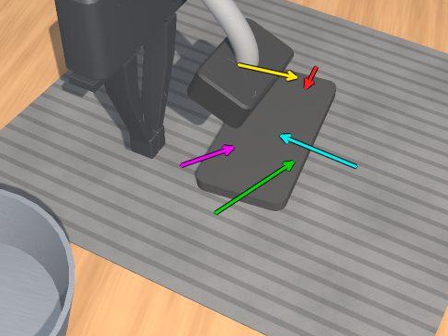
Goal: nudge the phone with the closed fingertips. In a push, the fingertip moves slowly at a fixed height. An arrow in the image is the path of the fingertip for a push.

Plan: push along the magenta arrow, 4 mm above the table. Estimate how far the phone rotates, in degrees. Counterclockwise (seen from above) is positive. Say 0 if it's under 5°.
12
